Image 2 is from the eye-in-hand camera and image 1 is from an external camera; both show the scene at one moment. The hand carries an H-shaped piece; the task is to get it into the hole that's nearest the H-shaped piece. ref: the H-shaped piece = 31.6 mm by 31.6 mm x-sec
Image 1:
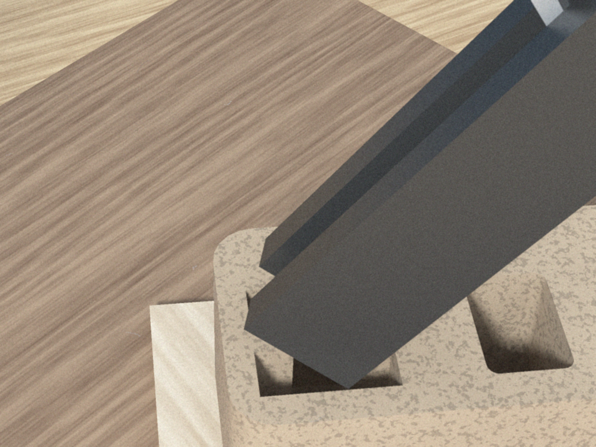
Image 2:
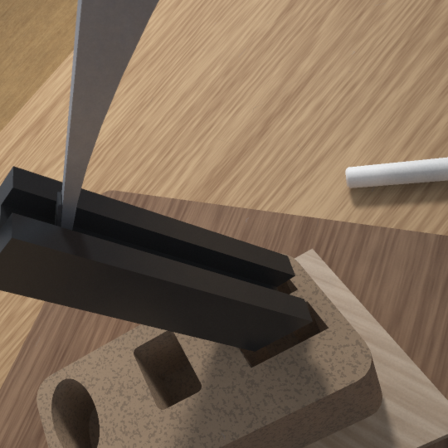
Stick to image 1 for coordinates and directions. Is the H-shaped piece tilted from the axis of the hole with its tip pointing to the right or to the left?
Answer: left
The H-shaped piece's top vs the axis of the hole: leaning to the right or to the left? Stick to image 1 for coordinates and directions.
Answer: right
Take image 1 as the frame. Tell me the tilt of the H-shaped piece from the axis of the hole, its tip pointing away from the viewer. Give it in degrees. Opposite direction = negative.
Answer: +3
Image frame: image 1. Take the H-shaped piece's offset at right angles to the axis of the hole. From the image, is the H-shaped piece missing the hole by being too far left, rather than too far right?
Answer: Yes
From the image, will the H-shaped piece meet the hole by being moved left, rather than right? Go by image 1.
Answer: No
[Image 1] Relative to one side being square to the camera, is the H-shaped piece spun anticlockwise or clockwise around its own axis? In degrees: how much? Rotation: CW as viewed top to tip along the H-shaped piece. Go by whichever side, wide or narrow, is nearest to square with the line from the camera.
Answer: 27 deg anticlockwise
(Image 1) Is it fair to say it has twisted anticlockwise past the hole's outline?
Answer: No
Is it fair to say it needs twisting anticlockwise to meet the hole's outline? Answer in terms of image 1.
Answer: Yes
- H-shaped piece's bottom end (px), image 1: [306, 312]
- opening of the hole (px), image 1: [321, 336]
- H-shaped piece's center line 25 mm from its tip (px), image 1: [364, 261]
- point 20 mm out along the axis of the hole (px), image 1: [325, 283]
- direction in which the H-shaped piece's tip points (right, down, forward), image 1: [-0.56, 0.53, 0.64]
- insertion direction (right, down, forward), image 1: [-0.03, 0.71, 0.70]
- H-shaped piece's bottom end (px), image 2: [271, 304]
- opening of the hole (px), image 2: [265, 315]
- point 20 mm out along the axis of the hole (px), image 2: [254, 296]
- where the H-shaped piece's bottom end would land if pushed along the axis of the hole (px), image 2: [275, 312]
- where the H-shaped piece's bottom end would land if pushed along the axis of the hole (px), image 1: [304, 334]
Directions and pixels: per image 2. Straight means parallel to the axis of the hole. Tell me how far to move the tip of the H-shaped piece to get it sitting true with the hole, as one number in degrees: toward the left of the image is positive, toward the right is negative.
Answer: 32°
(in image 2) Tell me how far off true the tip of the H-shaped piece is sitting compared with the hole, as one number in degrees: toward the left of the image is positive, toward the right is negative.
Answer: -32°
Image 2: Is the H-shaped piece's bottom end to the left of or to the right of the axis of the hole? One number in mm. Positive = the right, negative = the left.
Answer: +4.4
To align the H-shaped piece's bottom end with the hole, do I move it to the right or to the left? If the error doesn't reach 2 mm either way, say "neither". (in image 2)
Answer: left
